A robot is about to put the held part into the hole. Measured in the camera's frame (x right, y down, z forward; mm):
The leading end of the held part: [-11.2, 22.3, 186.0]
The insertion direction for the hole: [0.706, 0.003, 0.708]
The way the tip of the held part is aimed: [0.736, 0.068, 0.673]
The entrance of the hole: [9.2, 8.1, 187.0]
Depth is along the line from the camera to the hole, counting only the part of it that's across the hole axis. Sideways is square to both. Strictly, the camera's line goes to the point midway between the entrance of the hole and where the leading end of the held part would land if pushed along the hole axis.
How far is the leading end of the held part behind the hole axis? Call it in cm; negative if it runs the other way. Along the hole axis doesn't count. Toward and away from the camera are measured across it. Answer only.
+1.52
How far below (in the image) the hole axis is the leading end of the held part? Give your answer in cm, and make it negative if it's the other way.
+1.26
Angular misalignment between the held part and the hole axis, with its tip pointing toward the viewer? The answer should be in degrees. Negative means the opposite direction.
+2
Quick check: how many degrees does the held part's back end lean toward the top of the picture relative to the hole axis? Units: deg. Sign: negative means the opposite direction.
+4
